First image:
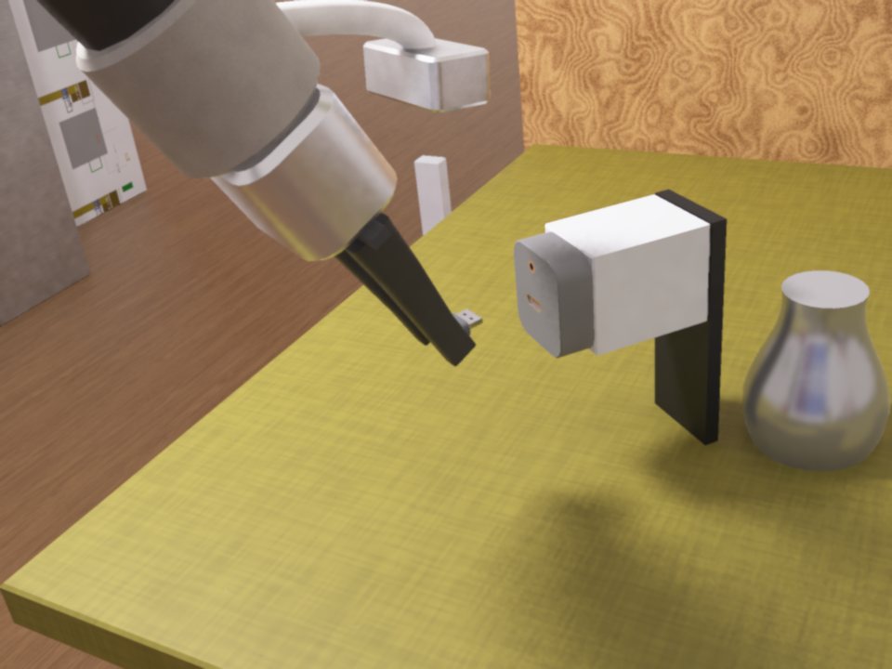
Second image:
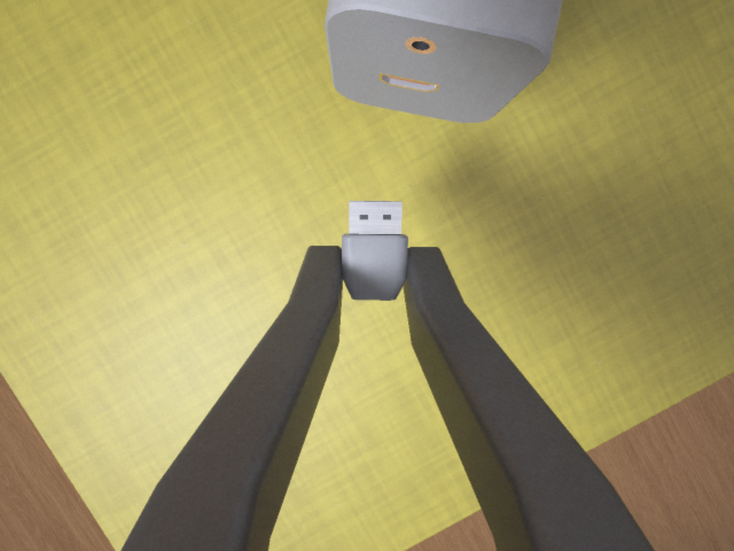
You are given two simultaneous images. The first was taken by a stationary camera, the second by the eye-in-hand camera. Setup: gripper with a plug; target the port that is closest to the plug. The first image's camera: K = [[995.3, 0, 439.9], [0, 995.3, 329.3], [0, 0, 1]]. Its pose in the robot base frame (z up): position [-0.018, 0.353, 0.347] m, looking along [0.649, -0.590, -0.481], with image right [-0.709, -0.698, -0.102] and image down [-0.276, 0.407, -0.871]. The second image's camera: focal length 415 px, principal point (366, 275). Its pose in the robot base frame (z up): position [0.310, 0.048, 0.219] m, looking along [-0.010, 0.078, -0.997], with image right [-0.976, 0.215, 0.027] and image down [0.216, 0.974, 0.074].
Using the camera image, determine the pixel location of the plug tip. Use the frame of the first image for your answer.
(475, 316)
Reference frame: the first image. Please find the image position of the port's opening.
(533, 303)
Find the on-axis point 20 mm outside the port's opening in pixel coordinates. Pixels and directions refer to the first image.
(499, 313)
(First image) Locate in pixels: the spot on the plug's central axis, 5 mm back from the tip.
(467, 320)
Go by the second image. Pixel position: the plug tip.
(375, 201)
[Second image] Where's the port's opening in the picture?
(408, 83)
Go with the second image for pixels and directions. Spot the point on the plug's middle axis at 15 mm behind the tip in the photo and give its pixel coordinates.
(374, 256)
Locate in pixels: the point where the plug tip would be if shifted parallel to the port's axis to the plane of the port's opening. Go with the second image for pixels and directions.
(397, 80)
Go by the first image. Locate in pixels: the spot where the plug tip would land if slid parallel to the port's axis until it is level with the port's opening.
(531, 300)
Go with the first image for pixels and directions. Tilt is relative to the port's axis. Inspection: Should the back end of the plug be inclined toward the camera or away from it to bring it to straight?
The back end should be inclined 6° away from the camera.
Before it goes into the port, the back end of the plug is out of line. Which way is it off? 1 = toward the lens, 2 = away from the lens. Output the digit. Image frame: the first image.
1
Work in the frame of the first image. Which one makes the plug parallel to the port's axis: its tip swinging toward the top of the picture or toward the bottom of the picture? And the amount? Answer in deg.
9 degrees down
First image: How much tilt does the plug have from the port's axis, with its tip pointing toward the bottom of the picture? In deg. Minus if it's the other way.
-9
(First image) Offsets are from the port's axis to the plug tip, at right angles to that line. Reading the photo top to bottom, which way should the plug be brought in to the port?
Toward the bottom
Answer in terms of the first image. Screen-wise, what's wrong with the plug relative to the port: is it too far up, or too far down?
It's too far up on the screen.
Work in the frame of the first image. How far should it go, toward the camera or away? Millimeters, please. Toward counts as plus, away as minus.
+2.5 mm
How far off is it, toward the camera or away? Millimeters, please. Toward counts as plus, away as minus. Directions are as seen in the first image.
-2.5 mm
